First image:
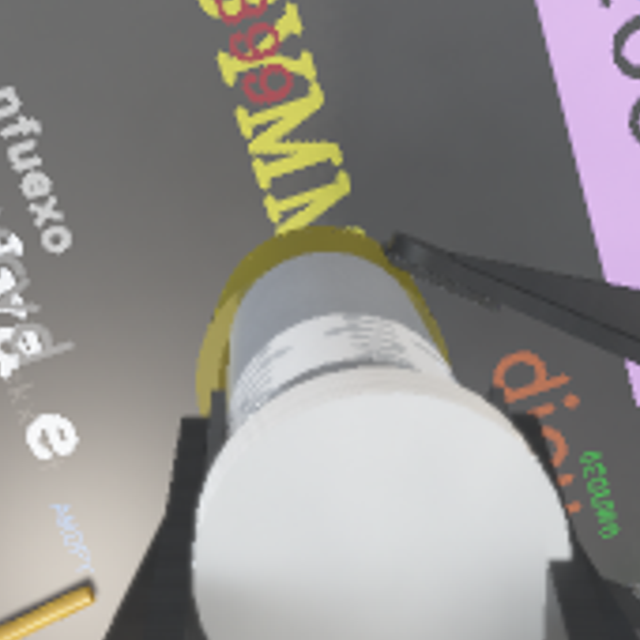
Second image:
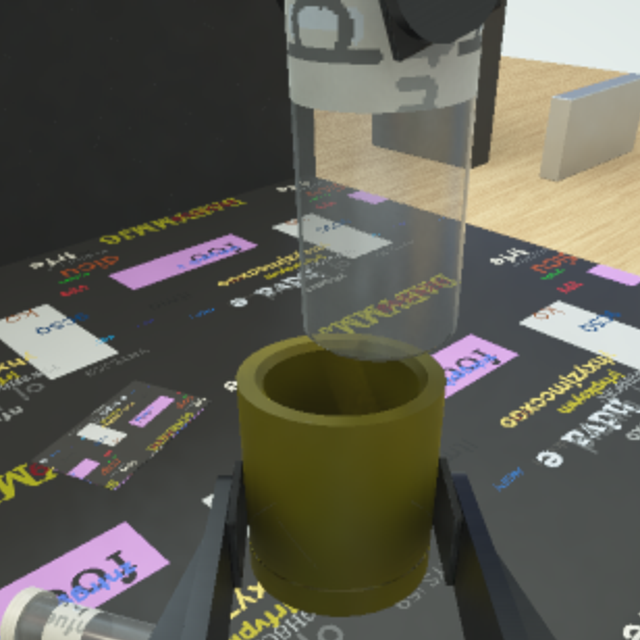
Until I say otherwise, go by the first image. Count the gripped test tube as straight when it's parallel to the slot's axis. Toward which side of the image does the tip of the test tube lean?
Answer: Left

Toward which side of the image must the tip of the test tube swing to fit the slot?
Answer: Right

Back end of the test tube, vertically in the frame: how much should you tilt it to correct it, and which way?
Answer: 3°, up

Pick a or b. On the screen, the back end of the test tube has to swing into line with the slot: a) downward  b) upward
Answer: b

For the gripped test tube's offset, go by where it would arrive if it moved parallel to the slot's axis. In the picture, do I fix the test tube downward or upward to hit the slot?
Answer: Fix it downward in the picture.
